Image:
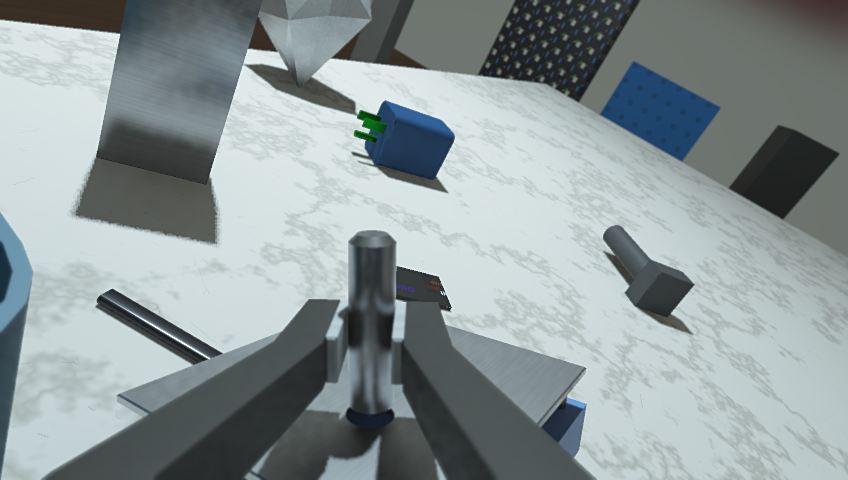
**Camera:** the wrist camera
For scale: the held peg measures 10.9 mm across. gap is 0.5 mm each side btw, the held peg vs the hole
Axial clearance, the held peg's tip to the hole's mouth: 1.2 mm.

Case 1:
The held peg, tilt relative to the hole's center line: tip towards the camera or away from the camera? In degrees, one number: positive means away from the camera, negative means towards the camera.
-0.2
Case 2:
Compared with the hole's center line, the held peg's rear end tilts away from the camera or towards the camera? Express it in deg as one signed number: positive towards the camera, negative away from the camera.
-0.2
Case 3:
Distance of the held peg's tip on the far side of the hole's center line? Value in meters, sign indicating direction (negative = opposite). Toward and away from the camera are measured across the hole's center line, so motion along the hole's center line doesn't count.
0.0004
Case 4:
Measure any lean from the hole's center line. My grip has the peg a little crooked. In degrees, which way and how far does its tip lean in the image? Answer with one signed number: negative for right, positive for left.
-2.8°
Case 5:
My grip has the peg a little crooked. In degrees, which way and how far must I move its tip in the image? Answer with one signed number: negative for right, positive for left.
2.8°
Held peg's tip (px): (371, 408)
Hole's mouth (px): (370, 414)
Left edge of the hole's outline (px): (345, 413)
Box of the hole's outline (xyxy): [345, 401, 394, 428]
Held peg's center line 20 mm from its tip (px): (371, 331)
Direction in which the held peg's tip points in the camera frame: [-0.03, 0.97, 0.24]
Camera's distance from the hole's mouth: 13.9 cm
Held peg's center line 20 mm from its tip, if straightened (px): (375, 331)
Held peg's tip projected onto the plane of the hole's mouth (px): (370, 413)
